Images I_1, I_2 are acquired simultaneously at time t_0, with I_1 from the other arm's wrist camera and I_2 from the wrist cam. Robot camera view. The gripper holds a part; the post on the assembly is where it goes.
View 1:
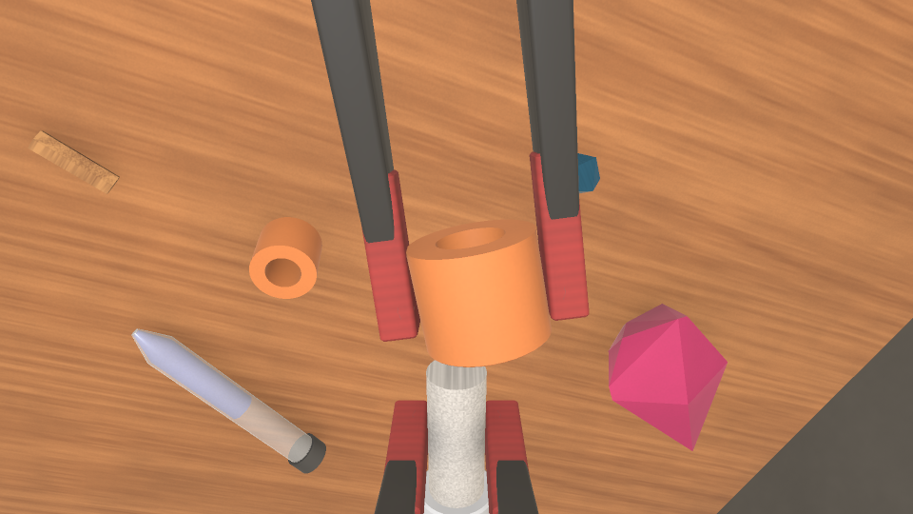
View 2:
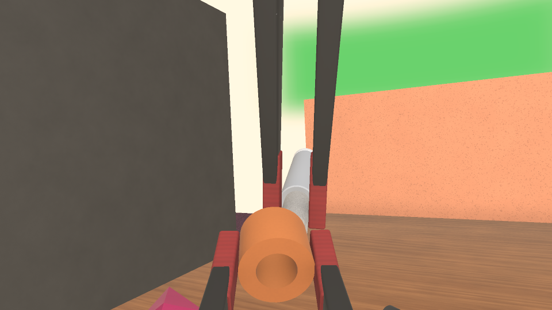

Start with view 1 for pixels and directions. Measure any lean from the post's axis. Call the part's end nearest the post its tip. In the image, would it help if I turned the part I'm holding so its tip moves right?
No
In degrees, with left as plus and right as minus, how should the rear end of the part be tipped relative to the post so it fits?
-11°
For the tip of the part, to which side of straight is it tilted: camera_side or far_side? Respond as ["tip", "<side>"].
["tip", "camera_side"]
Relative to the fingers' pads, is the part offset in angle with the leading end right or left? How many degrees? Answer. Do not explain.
3° right
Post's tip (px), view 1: (456, 371)
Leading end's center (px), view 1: (488, 337)
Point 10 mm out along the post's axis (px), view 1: (456, 330)
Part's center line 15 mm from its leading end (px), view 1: (476, 269)
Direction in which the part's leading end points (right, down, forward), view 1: [0.18, 0.94, 0.27]
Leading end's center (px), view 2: (273, 236)
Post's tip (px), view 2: (291, 229)
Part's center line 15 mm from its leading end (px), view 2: (275, 259)
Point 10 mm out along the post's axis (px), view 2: (289, 239)
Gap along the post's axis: 8.6 mm
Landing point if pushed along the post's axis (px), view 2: (275, 227)
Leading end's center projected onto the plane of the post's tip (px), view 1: (488, 372)
